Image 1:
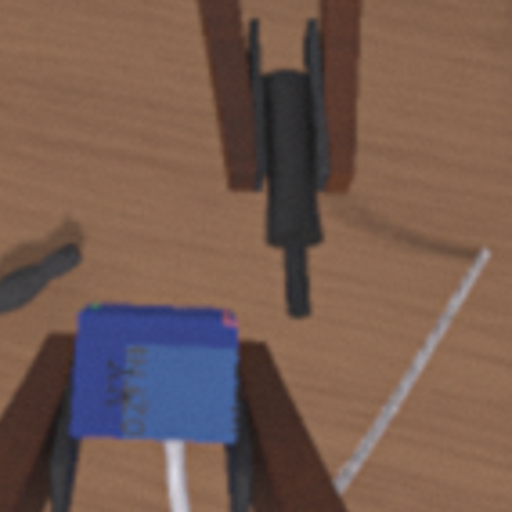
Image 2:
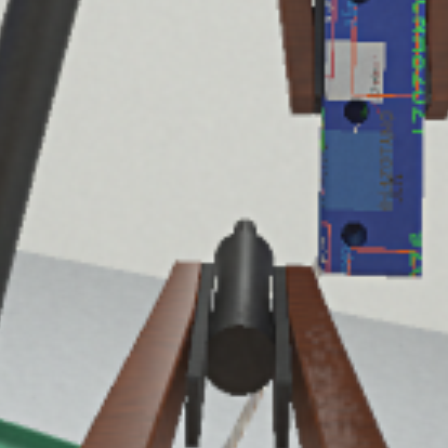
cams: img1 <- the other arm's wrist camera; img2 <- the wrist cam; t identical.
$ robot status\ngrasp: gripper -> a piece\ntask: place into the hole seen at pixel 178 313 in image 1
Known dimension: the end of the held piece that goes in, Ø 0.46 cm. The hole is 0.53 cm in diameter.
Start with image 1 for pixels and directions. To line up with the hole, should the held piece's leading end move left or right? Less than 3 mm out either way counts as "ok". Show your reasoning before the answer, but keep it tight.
Tip at [299, 315], hole at [178, 313]
Gap along the axis ≈ 0.6 mm
Pushed straight in, it lands at [299, 319]
Its miss has a component of 121.1 px right
Scale that way ≈ 5.45 px/mm
Offset = 121.1 / 5.45 = 22.2 mm
Final answer: left
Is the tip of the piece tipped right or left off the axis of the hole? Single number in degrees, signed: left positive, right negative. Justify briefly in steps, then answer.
Tip at [299, 315]
30 mm back along its center line: [289, 162]
If it were straight, that would be at [298, 151]
The difference has a component of 7.1 px left
At about 5.11 px/mm, that's 7.1 / 5.11 = 1.4 mm
Its tail end leans asin(1.4 / 30) = 3° that way, so its tip points right
Final answer: -3
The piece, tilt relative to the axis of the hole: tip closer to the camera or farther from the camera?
closer
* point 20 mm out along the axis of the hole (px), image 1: [181, 203]
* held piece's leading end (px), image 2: [245, 229]
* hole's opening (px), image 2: [354, 235]
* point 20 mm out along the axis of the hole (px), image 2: [363, 254]
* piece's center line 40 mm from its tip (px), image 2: [241, 332]
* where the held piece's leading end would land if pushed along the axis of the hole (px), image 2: [245, 228]
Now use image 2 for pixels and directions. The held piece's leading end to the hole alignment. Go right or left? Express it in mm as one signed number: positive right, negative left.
+22.2
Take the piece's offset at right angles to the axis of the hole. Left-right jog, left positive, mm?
-22.2 mm
